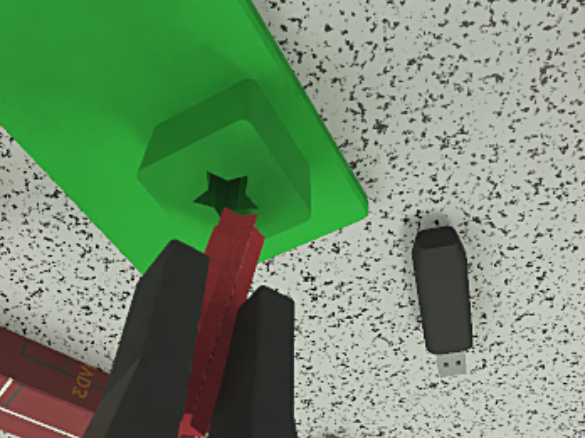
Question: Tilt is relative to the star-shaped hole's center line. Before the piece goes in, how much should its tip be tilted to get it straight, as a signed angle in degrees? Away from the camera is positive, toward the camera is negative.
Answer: +7°
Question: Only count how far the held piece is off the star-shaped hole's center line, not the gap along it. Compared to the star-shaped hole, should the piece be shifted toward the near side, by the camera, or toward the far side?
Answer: Toward the near side, 4.7 mm.
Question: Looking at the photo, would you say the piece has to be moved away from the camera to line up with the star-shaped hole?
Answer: No
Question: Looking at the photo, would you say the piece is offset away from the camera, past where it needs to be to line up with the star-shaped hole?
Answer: Yes
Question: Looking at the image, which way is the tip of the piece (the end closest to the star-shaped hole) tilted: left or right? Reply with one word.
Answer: right
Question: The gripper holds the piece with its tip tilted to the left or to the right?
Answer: The tip is tilted to the right.
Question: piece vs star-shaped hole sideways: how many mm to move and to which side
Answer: 3.6 mm, left
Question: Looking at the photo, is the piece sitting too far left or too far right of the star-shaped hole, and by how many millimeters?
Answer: Too far right, 3.6 mm
